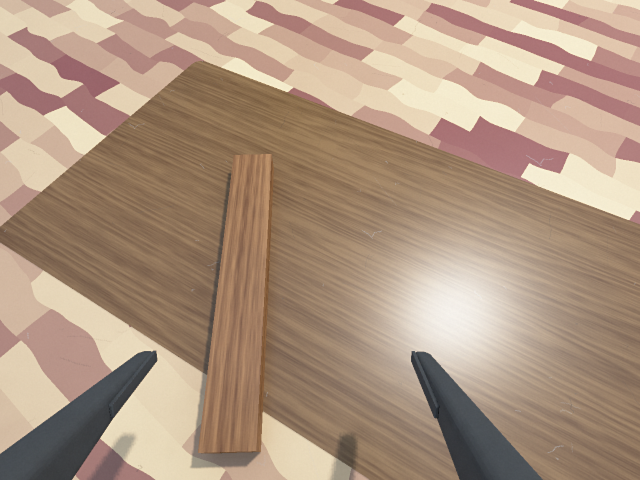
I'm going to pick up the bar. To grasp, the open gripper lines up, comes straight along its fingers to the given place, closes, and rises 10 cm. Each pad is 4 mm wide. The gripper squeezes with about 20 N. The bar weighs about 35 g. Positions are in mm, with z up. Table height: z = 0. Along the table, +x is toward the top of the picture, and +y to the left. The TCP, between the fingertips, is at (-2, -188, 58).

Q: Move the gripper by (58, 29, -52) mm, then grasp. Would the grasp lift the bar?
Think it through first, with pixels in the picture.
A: Open fingertips: (163, 273) and (327, 273)
Their height above the table: 5 mm
Way in: clear.
The fingers overlap it by 14 mm from their tips.
Width at the pads: 24 mm
Once gripped, the pads press on it head-on.
Weight: about 35 g
Center of mass: (244, 276)
The pads can hold that.
Answer: Yes

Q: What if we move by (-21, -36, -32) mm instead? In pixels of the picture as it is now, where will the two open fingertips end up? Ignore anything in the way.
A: (263, 426) and (489, 426)

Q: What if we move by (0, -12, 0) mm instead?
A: (189, 355) and (443, 355)

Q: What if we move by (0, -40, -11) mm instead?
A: (269, 362) and (507, 362)

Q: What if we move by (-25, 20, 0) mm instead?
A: (80, 431) and (359, 432)
